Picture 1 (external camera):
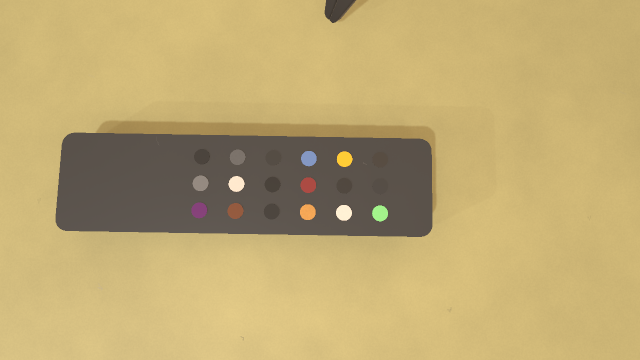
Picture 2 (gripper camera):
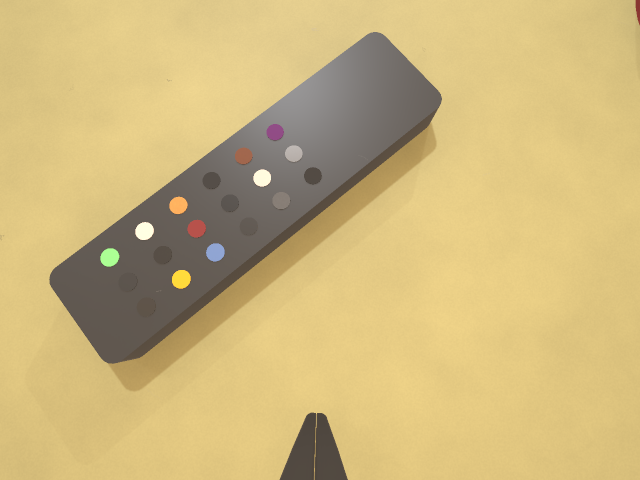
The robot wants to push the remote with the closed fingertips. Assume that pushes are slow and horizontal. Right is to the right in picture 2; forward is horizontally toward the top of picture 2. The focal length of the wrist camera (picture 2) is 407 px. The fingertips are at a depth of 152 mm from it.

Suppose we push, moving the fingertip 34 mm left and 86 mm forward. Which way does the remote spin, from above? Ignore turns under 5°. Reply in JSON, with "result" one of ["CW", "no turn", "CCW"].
{"result": "CW"}

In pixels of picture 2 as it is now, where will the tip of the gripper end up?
(234, 196)

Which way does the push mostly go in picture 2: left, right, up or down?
up
